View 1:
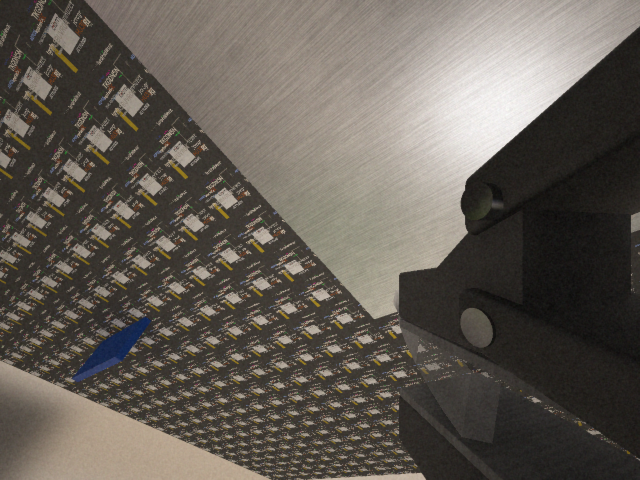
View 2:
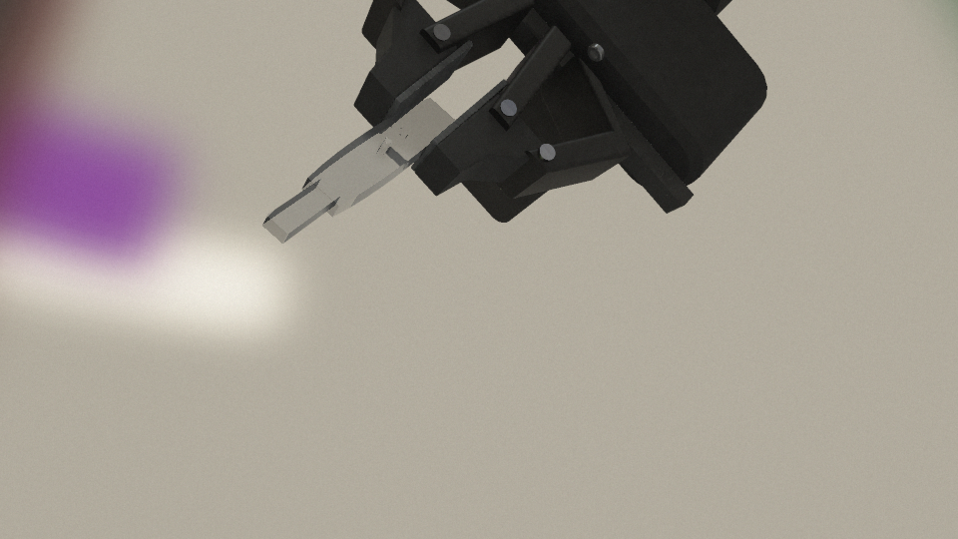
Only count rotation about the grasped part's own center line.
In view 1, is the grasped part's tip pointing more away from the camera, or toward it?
away

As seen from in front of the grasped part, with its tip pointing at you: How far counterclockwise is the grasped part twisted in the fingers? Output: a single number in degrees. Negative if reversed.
8
